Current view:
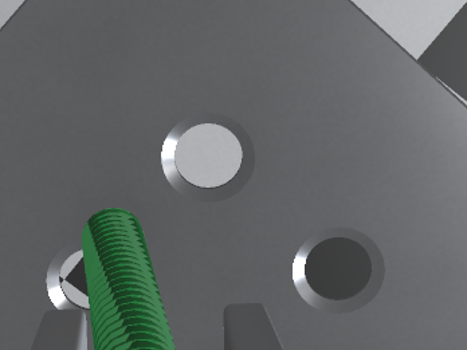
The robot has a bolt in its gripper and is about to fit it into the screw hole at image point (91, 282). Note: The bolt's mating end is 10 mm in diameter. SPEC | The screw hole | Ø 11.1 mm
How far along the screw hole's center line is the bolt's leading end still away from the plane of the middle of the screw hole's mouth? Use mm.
4.7 mm

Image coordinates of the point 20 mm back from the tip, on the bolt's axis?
(123,295)

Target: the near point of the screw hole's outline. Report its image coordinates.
(98,251)

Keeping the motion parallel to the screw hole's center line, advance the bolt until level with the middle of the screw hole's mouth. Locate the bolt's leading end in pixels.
(114,224)

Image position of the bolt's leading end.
(112,235)

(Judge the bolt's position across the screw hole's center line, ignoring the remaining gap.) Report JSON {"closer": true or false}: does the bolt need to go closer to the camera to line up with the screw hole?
{"closer": false}

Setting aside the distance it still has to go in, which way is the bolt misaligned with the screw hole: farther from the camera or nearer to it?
Nearer

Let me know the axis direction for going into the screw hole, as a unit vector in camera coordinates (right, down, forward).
[0.03, -0.18, 0.98]

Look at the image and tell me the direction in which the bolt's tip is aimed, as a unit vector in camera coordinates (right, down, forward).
[-0.13, -0.21, 0.97]
